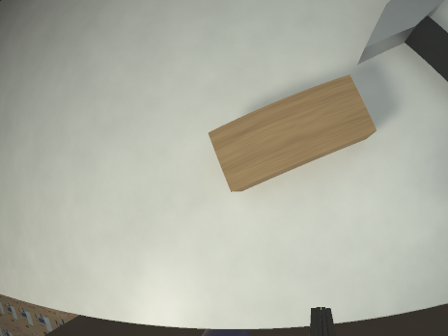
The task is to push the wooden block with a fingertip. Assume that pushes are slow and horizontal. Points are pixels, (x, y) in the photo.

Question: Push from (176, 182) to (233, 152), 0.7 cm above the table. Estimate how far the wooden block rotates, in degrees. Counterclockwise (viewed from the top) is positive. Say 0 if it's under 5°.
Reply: 0
